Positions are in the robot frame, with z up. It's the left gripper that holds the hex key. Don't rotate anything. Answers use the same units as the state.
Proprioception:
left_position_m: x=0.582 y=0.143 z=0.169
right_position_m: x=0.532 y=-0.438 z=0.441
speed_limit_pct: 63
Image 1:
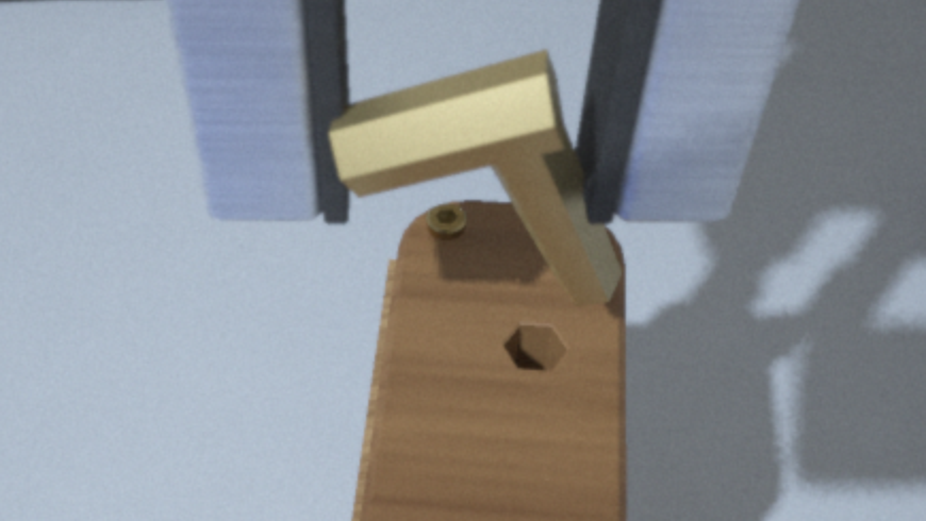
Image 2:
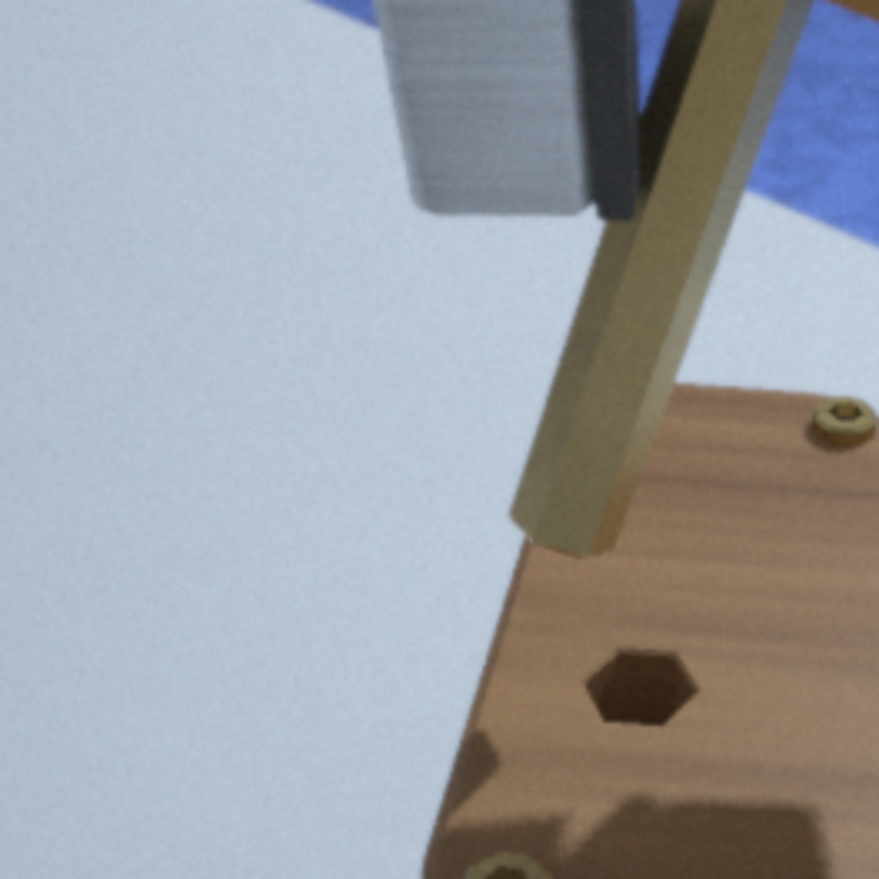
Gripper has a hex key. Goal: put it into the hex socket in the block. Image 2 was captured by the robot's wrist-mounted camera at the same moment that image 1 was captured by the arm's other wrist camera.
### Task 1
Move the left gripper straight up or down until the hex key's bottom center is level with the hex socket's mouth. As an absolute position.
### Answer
x=0.582 y=0.143 z=0.158
